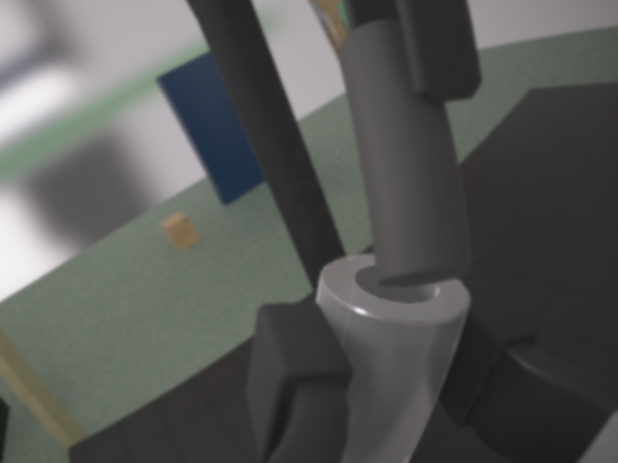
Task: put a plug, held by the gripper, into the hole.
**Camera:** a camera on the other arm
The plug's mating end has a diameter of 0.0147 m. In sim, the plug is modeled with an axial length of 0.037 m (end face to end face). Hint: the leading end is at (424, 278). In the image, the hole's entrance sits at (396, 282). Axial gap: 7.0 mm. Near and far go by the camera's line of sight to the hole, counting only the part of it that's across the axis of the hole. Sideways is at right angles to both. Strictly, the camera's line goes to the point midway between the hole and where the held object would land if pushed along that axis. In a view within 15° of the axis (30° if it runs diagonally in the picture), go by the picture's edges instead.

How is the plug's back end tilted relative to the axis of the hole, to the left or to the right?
Left
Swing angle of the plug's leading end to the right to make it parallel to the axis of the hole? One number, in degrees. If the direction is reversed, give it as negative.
-17
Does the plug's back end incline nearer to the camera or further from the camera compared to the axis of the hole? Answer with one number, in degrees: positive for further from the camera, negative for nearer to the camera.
31
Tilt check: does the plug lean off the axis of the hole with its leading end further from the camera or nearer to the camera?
Nearer
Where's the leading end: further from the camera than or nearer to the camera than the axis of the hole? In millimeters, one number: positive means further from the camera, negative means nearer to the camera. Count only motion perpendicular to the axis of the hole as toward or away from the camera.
-13.3
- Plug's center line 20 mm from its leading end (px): (404, 141)
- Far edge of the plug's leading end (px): (429, 284)
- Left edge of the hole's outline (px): (355, 273)
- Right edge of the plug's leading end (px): (470, 272)
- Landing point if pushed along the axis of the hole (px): (413, 324)
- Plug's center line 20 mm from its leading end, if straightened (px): (447, 123)
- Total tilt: 35°
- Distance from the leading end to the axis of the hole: 13.9 mm
